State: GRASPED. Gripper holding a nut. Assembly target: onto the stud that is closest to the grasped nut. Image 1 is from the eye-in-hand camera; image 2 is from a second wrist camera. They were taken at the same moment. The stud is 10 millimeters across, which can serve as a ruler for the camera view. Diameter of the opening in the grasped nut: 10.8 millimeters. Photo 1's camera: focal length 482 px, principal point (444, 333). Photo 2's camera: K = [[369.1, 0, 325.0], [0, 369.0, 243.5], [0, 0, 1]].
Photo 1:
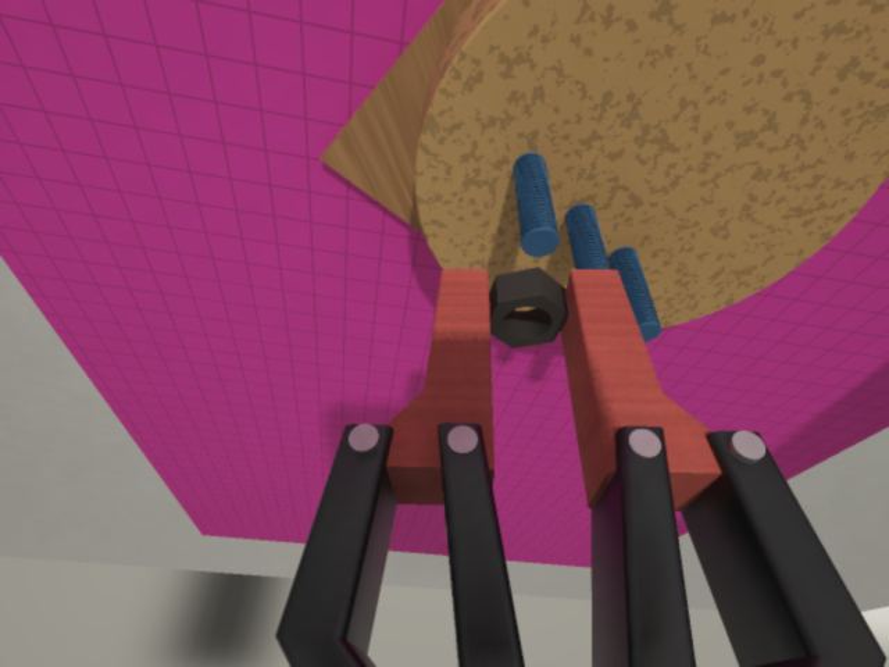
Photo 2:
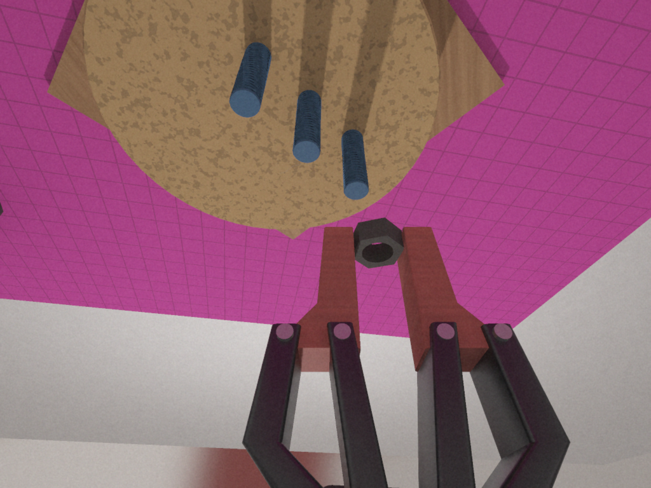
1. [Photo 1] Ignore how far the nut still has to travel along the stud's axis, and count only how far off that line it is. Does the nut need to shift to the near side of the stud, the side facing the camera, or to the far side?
far
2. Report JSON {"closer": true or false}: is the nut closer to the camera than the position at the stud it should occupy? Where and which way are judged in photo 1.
{"closer": true}
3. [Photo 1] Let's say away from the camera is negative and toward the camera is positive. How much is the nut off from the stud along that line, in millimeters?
+3.5 mm
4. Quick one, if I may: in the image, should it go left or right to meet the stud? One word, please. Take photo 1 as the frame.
right
